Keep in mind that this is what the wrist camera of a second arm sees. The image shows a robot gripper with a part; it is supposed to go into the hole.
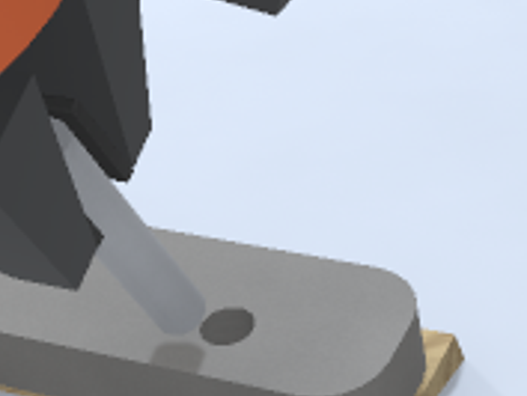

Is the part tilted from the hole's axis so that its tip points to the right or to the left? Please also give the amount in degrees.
Right, 14 deg
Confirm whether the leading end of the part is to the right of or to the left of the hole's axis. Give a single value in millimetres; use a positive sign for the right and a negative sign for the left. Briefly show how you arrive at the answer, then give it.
Tip at (180, 311), hole at (227, 326)
Gap along the axis ≈ 4.8 mm
Pushed straight in, it lands at (186, 331)
Its miss has a component of 41.0 px to the left
Scale that way ≈ 5.91 px/mm
Offset = 41.0 / 5.91 = 6.9 mm
So: -6.9
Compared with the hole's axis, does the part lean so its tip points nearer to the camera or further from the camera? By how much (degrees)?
Further, 17 deg
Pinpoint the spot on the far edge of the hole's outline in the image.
(222, 308)
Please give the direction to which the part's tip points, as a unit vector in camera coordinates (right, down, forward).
[0.28, 0.52, 0.81]
